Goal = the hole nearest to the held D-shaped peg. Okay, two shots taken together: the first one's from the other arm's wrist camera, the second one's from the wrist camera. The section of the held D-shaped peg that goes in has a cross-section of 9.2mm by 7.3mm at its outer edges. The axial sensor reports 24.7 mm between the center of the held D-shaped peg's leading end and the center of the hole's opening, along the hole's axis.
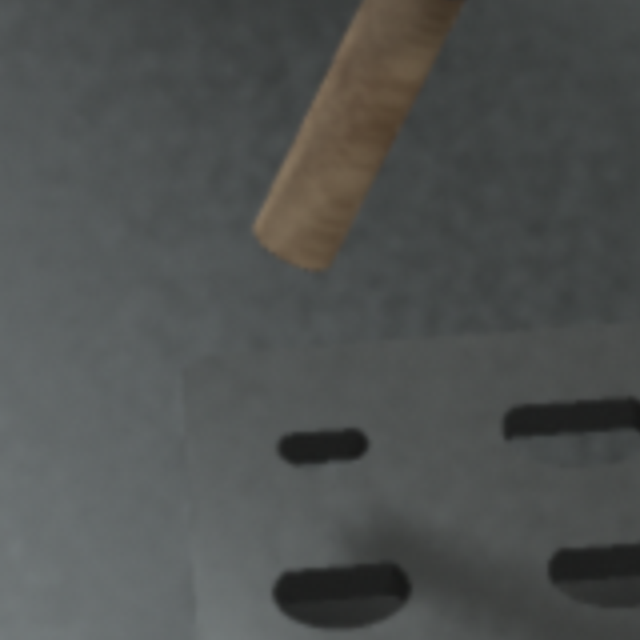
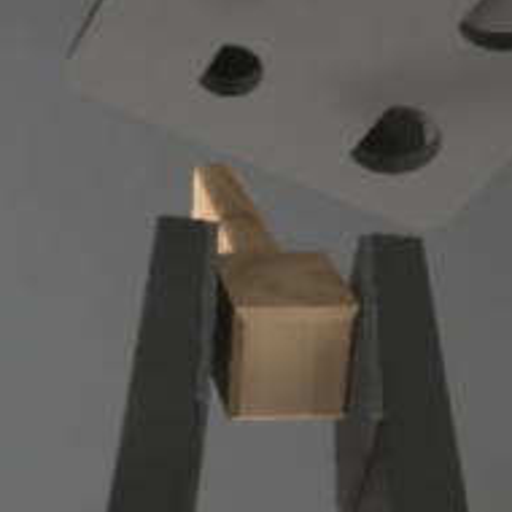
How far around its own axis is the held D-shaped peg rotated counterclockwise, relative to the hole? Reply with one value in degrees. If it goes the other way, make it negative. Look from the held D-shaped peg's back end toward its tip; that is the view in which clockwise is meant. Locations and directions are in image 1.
23
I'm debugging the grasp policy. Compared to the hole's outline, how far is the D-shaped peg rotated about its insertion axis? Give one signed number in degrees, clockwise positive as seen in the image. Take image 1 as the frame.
-23°
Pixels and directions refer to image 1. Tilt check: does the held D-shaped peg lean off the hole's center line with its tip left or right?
left
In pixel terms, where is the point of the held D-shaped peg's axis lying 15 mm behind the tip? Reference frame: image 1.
[352, 125]
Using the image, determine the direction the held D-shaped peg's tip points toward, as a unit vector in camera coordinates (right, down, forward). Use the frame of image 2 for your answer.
[-0.06, -0.34, 0.94]
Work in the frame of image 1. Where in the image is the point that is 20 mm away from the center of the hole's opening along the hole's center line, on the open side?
[314, 285]
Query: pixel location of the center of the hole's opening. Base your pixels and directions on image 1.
[323, 445]
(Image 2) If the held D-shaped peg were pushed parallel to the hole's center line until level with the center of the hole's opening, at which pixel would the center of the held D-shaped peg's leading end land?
[221, 80]
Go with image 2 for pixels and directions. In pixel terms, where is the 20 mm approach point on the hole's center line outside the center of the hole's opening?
[222, 161]
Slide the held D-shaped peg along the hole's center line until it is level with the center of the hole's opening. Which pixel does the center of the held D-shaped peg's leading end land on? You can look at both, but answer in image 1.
[303, 446]
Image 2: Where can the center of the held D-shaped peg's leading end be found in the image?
[212, 193]
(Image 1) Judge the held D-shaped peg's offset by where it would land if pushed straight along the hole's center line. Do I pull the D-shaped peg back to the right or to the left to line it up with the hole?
right
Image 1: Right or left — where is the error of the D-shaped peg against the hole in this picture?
Left
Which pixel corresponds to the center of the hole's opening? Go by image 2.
[229, 71]
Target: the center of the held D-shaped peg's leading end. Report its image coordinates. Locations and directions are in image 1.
[291, 246]
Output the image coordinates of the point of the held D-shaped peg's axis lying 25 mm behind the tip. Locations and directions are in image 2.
[244, 262]
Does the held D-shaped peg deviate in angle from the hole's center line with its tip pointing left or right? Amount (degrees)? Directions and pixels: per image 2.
11° left
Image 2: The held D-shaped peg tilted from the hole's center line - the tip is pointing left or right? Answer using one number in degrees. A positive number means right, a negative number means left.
-11
